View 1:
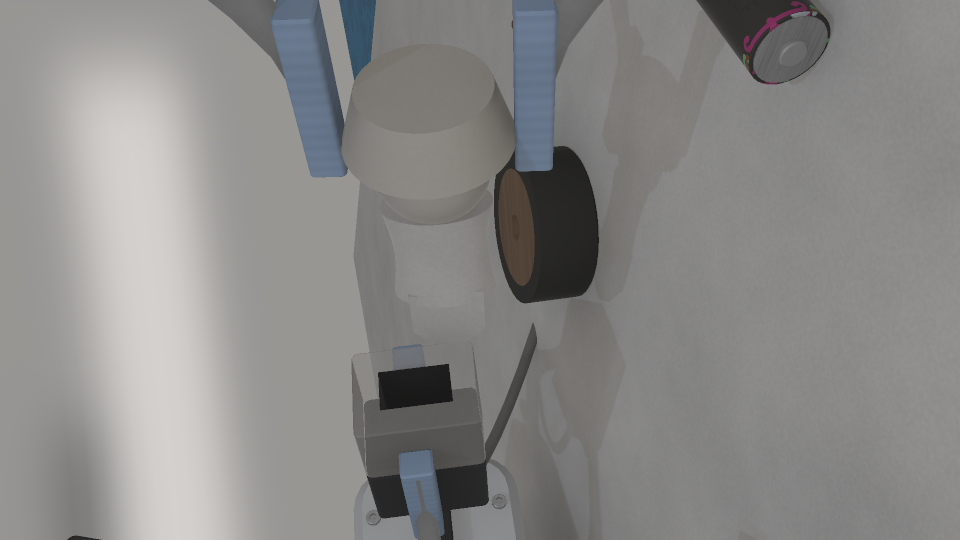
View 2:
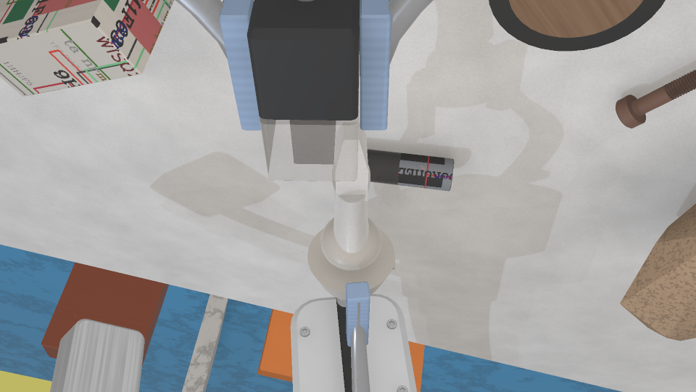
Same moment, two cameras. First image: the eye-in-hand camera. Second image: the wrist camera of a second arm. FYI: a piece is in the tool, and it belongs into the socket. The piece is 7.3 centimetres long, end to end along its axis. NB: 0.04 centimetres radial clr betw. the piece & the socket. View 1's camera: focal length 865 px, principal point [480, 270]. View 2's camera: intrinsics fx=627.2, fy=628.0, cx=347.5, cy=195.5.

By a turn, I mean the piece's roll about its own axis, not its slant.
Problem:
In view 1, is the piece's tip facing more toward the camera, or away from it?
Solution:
away
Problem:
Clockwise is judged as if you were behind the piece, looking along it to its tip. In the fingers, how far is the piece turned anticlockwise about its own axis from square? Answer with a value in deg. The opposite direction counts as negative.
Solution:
4
